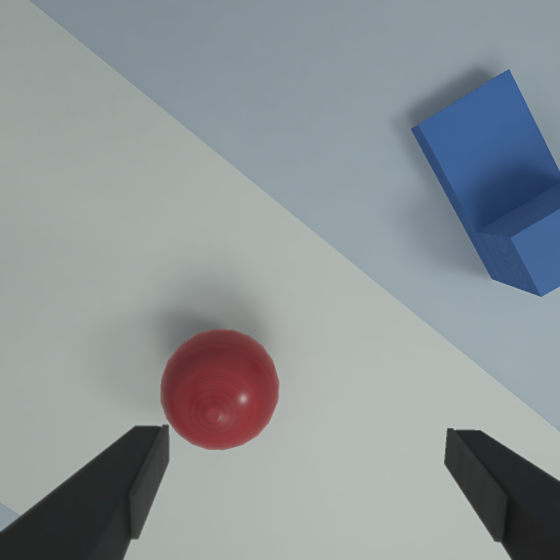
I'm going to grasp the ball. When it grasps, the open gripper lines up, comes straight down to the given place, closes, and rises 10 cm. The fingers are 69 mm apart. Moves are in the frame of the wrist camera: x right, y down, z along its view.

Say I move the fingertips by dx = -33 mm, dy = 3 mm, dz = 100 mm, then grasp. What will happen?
It's held firmly, and lifts cleanly.

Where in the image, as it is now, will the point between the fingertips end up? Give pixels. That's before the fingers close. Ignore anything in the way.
[224, 375]

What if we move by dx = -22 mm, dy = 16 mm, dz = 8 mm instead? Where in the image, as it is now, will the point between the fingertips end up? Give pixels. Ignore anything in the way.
[223, 492]
